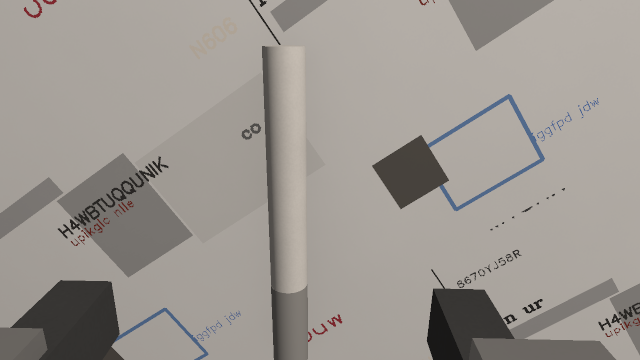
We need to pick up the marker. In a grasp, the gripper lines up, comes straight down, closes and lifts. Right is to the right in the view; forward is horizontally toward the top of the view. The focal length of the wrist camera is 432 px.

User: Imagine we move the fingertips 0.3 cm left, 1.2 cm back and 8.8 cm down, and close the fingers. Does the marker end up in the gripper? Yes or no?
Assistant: Yes

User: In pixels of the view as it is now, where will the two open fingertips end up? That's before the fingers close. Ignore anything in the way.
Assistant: (209, 204) and (372, 208)

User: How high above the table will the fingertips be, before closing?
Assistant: 0.4 cm
